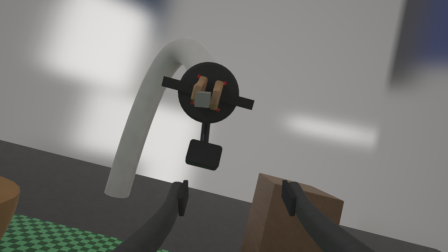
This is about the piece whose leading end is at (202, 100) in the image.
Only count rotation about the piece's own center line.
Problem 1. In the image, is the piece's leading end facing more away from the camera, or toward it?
toward

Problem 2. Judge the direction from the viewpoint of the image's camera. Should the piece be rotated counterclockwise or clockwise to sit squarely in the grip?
clockwise
